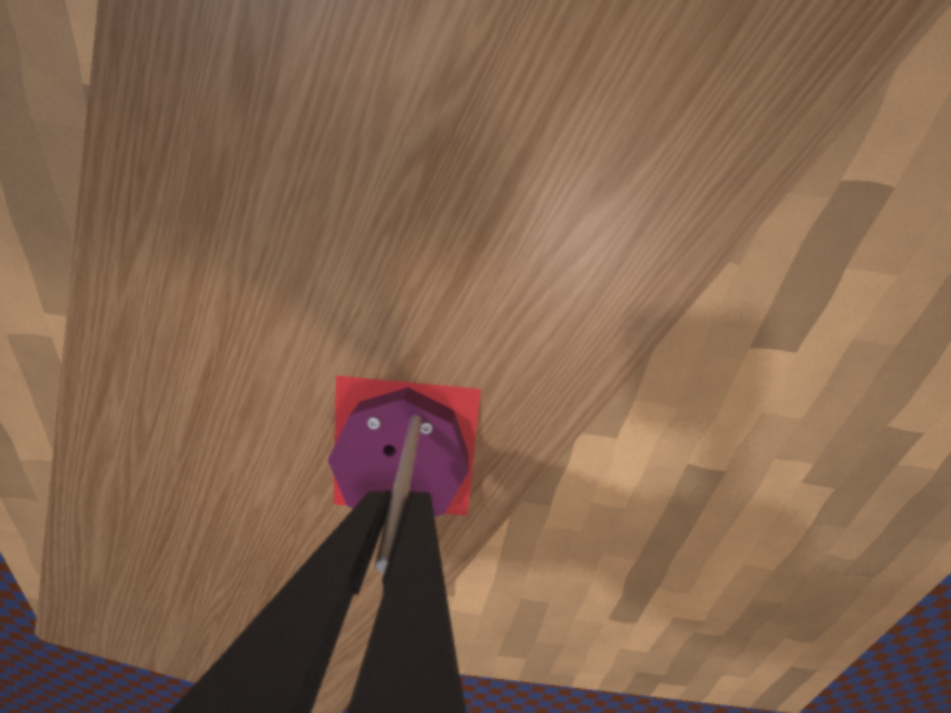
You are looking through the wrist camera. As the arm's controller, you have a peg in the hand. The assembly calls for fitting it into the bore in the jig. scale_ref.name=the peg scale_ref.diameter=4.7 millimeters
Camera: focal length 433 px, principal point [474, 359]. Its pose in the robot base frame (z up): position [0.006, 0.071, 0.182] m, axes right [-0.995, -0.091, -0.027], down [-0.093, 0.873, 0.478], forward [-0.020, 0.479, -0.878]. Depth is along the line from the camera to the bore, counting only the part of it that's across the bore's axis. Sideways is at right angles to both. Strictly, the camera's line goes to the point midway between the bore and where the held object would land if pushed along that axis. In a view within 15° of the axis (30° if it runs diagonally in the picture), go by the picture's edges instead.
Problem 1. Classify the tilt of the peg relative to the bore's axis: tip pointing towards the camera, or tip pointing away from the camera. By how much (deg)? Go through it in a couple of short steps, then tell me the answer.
Tip at [416, 419]
50 mm back along its center line: [396, 510]
If it were straight, that would be at [391, 490]
The difference has a component of 18.1 px away from the camera
At about 3.28 px/mm, that's 18.1 / 3.28 = 5.5 mm
Its back end leans asin(5.5 / 50) = 6° that way, so its tip points towards the camera
=> towards, 6 deg
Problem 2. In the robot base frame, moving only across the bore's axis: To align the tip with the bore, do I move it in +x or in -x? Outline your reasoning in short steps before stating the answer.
Move right ≈ -5.2 mm, along [-0.96, 0.28, 0.07]
Move away from the camera ≈ 17.0 mm, along [0.29, 0.93, 0.24]
x: -5.2 × -0.96 + 17.0 × 0.29 = 9.9 mm
=> +x
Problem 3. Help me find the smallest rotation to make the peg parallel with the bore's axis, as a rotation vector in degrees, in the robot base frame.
[7, 2, 0]
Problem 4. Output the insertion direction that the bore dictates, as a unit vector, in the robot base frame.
[0.00, 0.25, -0.97]
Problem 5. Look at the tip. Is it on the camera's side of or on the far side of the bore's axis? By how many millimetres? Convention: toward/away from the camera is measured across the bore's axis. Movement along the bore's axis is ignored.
camera's side, 17.0 mm
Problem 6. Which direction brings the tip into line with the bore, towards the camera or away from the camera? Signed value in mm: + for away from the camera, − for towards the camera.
17.0
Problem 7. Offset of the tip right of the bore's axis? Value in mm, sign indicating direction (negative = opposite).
5.2
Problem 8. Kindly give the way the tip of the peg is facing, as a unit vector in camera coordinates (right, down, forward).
[-0.02, -0.37, 0.93]
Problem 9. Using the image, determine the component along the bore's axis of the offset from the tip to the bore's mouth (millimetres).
1.4 mm
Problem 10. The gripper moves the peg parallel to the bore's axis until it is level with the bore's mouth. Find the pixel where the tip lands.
[416, 418]
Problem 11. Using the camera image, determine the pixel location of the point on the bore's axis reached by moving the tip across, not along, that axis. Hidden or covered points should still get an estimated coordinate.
[388, 452]
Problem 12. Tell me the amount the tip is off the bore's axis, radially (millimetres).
17.8 mm
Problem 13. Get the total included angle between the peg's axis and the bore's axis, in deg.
7 deg
